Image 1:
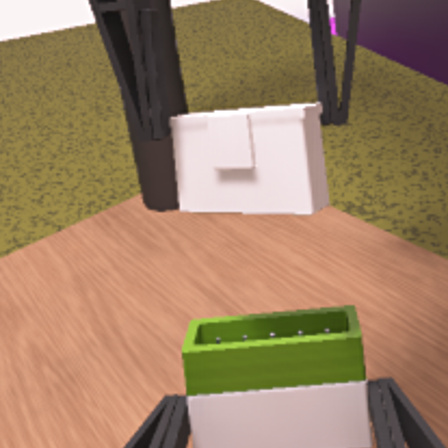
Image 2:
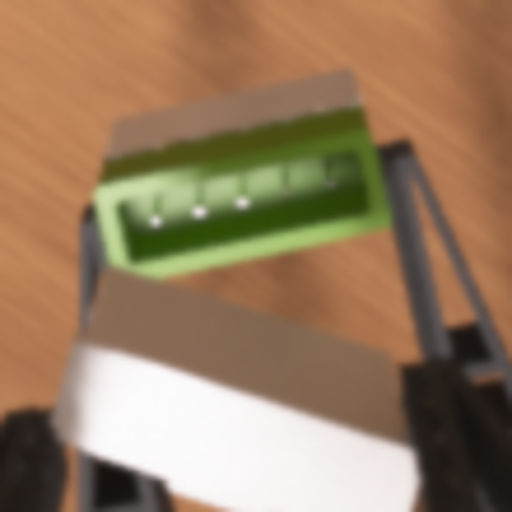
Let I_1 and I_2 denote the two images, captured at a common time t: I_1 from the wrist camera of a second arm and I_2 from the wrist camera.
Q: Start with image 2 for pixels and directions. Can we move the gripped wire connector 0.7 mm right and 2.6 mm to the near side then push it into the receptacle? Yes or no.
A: No. Swing the gripped wire connector's tail end 6 degrees to the far side, pivoting on its leading end. Roll it 28 degrees counterclockwise, as seen from its tail end. Then make that move, and guide it straight in.
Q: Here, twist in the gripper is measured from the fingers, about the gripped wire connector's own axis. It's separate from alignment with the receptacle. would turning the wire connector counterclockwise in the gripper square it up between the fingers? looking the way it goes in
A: yes
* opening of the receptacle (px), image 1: [271, 327]
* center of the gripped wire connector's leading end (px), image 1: [252, 208]
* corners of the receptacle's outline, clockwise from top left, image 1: [198, 323], [346, 310], [350, 331], [192, 346]
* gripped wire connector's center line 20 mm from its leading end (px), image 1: [241, 114]
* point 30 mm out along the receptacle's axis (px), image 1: [256, 191]
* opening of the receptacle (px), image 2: [242, 207]
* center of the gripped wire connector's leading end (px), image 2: [239, 344]
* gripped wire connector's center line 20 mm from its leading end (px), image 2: [233, 441]
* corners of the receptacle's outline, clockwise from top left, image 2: [113, 201], [358, 148], [373, 214], [128, 267]
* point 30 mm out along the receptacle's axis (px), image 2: [244, 335]
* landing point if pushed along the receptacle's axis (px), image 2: [238, 227]
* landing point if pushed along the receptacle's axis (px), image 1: [265, 334]
